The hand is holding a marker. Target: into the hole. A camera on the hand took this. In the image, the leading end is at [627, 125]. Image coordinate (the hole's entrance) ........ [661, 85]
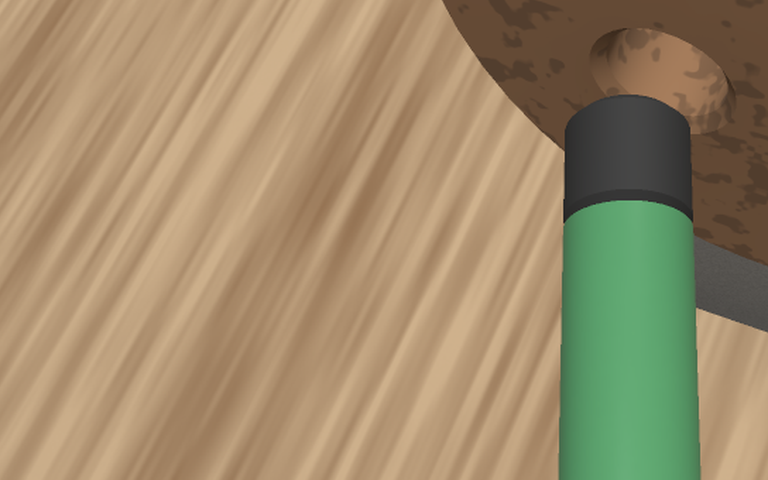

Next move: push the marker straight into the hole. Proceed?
No. Swing the marker's back end 21° to the left and 5° further from the camera, pivoting on its leading end. Move the marker 1.4 mm to the right. Then guide it straight in.
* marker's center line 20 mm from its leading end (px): [628, 339]
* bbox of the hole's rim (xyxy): [601, 38, 723, 126]
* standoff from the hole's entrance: 4.9 mm
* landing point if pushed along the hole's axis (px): [646, 80]
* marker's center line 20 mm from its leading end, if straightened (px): [540, 324]
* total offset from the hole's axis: 1.4 mm
